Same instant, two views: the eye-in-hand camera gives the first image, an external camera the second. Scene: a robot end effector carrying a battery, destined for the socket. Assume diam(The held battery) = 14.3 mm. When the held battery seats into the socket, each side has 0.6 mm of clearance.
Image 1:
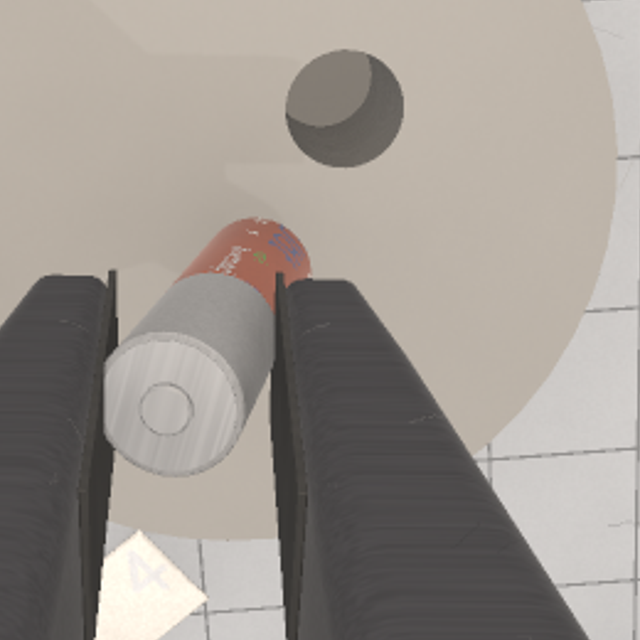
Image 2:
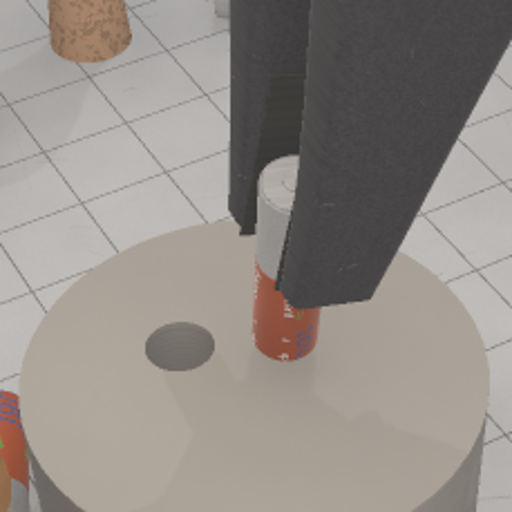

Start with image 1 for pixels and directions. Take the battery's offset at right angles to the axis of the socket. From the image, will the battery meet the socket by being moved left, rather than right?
No
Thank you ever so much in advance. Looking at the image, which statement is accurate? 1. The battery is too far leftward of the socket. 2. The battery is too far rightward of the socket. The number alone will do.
1
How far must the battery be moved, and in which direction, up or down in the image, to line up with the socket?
20 mm up
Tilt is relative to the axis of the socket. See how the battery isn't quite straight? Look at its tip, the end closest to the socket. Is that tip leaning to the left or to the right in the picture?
Right
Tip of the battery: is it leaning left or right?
Right.
